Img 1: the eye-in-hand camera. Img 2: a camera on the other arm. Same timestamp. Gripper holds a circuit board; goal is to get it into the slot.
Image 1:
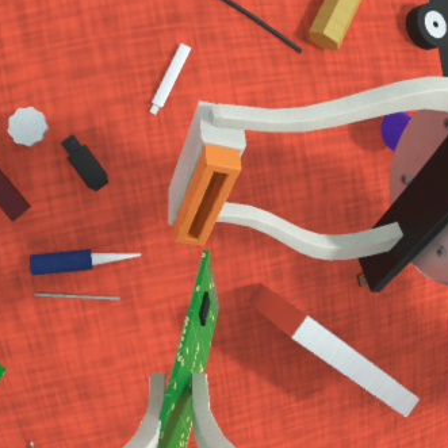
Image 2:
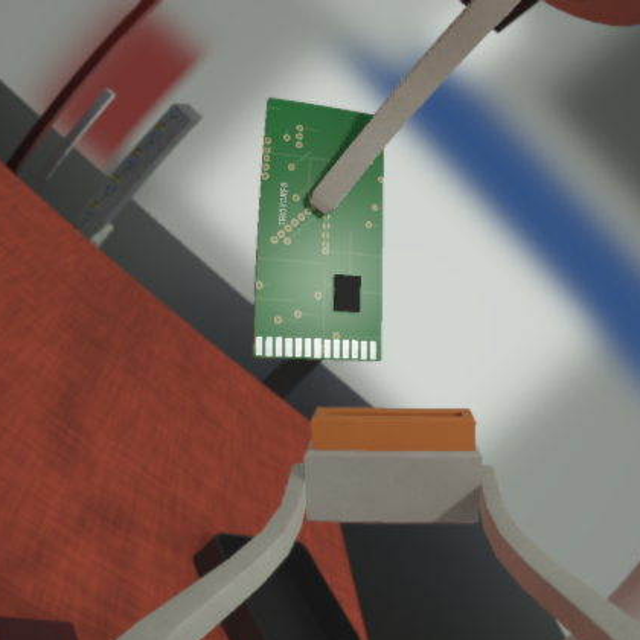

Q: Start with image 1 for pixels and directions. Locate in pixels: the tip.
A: (212,279)

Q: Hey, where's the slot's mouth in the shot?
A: (205,208)

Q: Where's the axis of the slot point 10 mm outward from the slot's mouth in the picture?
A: (206,237)

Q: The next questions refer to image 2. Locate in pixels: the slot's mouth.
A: (393,413)

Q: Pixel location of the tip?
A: (318,359)

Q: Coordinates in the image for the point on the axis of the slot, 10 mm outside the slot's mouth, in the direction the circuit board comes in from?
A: (393,368)

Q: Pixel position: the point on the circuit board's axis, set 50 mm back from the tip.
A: (325,131)

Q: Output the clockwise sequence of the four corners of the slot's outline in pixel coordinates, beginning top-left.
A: (327,410), (459,411), (461,416), (325,414)

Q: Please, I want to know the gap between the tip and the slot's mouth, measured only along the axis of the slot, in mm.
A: 12.9 mm

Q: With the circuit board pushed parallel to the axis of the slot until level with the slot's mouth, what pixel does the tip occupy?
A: (320,420)

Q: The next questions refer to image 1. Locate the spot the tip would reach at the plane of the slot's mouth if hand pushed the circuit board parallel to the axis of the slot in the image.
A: (210,243)

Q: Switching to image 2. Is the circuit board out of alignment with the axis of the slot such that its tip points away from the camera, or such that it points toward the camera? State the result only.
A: toward

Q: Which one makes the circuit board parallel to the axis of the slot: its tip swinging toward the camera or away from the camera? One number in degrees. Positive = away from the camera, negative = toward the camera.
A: 14

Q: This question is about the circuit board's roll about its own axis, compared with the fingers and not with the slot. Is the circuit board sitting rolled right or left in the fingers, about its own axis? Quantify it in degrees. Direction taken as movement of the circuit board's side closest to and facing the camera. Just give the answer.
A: right, 9°

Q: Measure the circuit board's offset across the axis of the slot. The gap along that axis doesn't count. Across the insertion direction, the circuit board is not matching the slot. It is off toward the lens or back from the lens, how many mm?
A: Toward the lens, 5.1 mm.

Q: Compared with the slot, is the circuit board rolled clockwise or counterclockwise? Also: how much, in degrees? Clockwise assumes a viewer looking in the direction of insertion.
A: counterclockwise, 24°

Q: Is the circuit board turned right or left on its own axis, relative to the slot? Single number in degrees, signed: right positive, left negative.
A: 24

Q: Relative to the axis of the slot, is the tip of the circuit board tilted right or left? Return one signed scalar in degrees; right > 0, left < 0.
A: -1

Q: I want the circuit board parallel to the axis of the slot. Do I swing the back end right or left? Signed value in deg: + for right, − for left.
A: -1

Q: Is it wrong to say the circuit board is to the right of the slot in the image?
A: Yes

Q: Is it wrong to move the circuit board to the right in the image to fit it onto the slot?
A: No

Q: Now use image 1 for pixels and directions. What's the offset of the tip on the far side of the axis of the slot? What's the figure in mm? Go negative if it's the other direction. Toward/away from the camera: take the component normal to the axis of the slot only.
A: 16.4
